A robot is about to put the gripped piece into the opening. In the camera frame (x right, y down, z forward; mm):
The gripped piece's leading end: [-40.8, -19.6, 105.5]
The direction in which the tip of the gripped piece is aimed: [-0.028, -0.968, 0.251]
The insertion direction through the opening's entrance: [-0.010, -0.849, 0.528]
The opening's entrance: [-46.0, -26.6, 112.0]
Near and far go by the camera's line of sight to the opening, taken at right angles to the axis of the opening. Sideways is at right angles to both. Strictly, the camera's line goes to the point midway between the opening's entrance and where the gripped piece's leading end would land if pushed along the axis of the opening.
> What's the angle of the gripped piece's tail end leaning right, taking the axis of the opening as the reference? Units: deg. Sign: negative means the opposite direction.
+9
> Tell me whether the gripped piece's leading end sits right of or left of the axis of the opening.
right
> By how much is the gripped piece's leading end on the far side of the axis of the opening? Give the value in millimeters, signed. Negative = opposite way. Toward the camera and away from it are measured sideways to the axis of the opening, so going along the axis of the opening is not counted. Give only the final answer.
-4.1
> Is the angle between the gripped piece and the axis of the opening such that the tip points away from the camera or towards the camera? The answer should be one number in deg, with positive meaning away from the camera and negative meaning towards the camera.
-15
